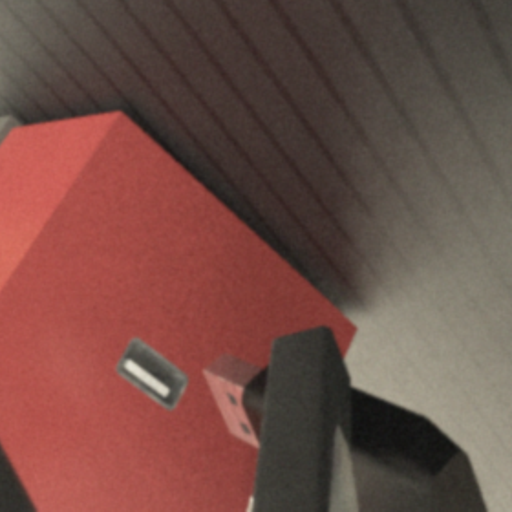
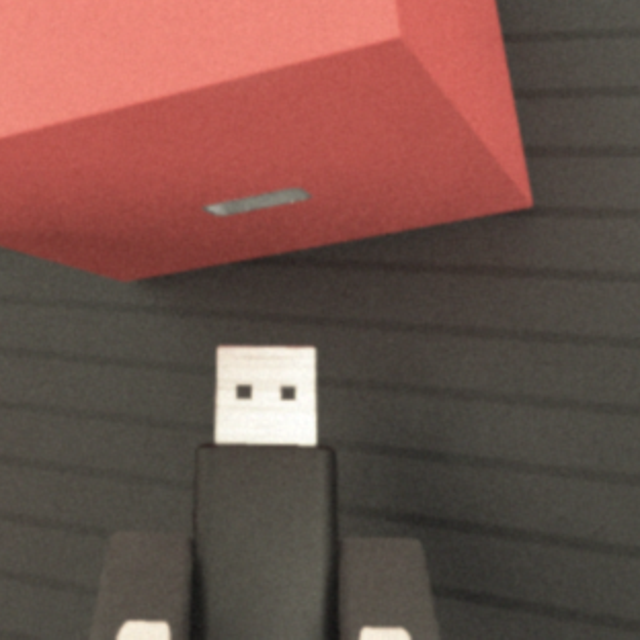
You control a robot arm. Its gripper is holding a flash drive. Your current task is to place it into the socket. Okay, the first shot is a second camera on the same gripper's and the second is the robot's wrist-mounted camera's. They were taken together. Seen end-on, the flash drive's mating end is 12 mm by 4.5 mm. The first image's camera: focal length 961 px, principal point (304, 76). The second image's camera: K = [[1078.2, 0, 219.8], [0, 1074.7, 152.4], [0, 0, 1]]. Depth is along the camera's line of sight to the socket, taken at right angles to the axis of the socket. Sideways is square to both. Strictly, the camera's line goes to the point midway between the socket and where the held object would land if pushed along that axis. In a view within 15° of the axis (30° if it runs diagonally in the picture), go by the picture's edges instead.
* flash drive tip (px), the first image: (227, 392)
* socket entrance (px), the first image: (153, 374)
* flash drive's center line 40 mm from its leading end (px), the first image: (428, 490)
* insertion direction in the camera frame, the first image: [-0.68, 0.11, 0.73]
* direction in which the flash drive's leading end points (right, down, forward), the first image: [-0.65, -0.03, 0.76]
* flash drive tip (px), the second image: (266, 350)
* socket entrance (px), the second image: (256, 202)
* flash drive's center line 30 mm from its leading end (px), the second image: (264, 612)
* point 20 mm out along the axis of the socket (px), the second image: (272, 357)
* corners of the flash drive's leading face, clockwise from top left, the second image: (217, 345), (315, 346), (314, 355), (218, 353)
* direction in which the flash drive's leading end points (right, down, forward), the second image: [0.03, -0.91, 0.40]
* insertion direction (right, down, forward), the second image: [-0.09, -0.95, 0.31]
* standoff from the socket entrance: 19 mm
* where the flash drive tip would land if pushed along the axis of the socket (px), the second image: (251, 202)
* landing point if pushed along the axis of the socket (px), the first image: (155, 377)
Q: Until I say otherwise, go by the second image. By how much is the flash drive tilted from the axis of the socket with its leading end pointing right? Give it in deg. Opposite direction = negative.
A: 6
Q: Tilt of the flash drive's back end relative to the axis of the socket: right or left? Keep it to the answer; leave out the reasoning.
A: left
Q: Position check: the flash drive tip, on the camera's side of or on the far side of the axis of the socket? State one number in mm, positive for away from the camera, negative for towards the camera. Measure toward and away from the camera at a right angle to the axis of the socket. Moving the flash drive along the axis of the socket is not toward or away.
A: 0
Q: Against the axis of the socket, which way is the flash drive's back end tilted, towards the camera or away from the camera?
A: towards
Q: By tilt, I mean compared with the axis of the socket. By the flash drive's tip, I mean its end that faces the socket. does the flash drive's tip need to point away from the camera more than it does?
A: no
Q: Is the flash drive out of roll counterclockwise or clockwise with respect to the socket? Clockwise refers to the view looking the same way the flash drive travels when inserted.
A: clockwise
